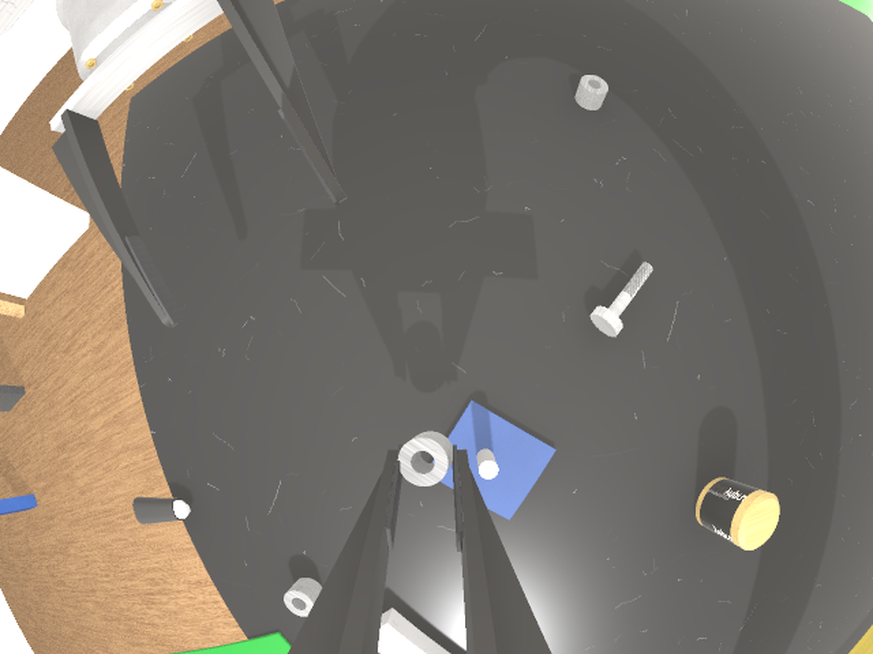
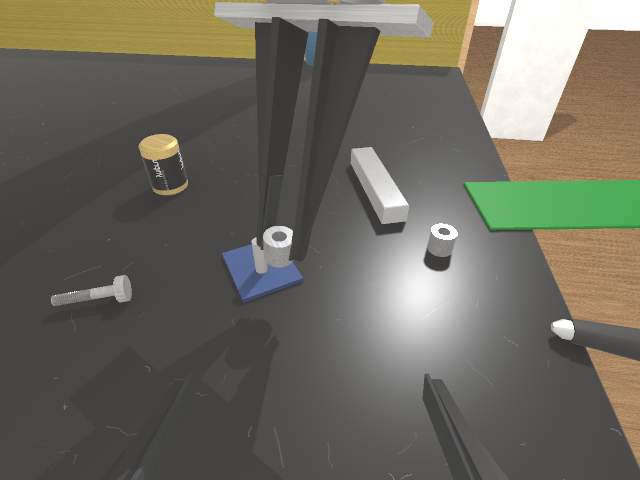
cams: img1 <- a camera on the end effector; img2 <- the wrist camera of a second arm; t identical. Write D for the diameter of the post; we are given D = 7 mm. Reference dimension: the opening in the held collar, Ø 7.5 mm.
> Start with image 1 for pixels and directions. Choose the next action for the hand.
Tilt the held collar's back end 5 degrees right, pivoting on its leading end. Shift the held collar 20.0 mm right and 6.9 mm down in the image. Then push it straight on.
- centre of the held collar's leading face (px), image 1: (431, 453)
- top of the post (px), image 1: (488, 469)
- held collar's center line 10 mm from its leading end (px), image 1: (425, 459)
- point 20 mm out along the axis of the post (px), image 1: (492, 485)
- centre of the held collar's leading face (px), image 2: (279, 256)
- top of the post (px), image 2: (257, 241)
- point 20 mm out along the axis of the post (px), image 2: (253, 211)
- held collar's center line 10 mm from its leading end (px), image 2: (279, 242)
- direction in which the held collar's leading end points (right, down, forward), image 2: [-0.08, 0.73, 0.68]
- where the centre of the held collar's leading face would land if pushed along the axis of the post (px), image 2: (279, 261)
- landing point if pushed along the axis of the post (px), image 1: (432, 451)
